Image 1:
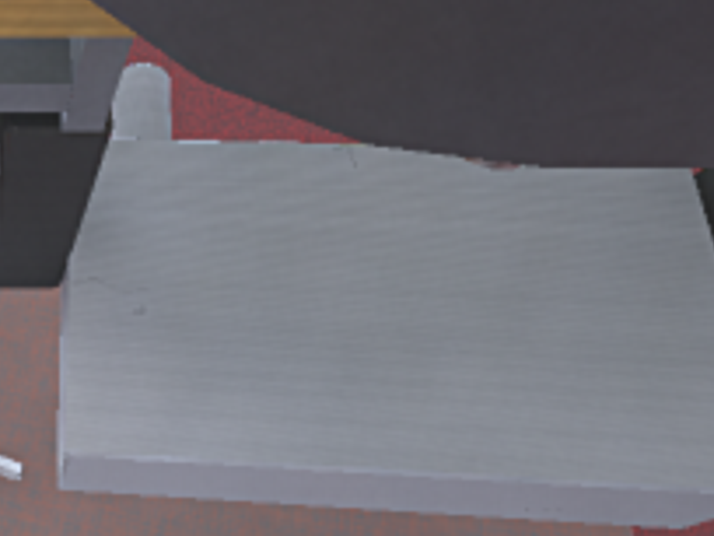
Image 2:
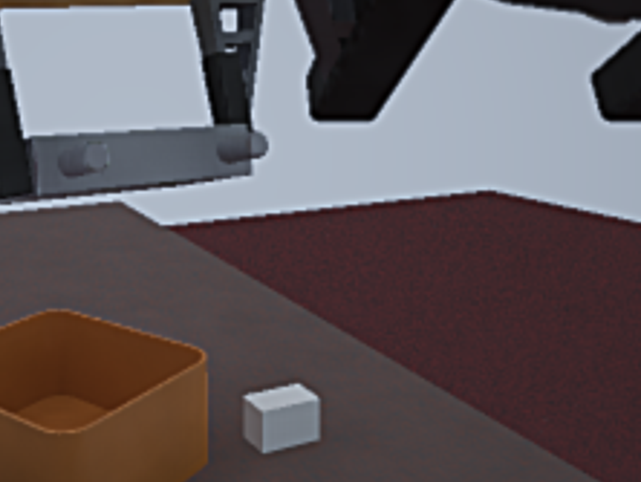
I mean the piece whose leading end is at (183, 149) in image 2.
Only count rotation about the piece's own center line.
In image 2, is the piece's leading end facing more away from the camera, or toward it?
Toward
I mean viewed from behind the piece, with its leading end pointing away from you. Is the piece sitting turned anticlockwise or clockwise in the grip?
Anticlockwise
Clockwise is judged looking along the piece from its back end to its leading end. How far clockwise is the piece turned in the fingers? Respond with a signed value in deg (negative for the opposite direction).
-5
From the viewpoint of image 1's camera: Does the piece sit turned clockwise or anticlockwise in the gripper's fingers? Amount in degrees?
5° anticlockwise
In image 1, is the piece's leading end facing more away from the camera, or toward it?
Away
